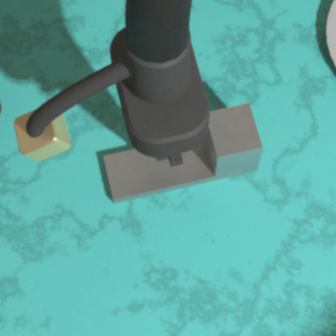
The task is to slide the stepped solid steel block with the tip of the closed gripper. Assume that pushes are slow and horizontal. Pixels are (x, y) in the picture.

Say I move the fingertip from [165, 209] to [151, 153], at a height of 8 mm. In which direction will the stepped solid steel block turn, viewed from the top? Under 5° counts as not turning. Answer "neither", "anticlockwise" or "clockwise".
clockwise
